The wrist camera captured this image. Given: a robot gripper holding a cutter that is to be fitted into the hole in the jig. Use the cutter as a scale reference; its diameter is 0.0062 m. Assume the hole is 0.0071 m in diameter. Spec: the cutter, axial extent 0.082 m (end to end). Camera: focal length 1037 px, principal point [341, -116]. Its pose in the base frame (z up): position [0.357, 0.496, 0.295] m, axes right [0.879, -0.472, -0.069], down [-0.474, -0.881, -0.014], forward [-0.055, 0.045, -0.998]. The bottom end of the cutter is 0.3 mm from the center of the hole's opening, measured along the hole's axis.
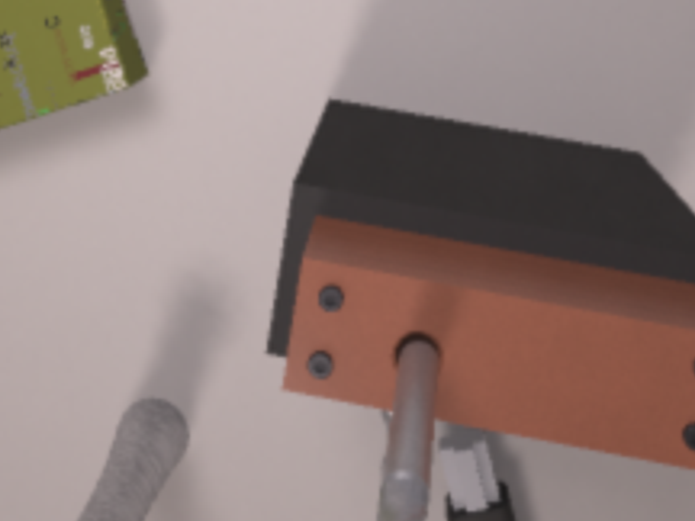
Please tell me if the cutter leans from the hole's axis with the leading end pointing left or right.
Right

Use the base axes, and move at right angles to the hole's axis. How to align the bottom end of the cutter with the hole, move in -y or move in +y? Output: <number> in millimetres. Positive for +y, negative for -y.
0

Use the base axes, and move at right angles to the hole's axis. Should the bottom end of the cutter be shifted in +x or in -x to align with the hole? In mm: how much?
0 mm

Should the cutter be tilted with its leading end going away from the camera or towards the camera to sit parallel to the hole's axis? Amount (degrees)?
Away, 1°

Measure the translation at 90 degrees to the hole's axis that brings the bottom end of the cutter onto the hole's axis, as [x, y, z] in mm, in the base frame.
[-0.1, 0.3, 0.0]

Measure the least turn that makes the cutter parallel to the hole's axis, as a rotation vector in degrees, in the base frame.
[0, 4, 0]

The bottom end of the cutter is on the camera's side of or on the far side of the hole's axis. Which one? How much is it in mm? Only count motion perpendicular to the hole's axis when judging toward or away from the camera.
0 mm
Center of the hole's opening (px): [417, 357]
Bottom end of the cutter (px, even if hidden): [419, 359]
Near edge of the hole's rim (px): [417, 334]
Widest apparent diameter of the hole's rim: 45 px
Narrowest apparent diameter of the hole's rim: 44 px
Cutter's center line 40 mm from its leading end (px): [402, 514]
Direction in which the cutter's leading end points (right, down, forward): [0.13, -0.01, 0.99]
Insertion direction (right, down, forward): [0.07, 0.01, 1.00]
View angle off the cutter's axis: 25°
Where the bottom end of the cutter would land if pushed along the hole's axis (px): [419, 358]
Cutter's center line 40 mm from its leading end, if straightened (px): [421, 506]
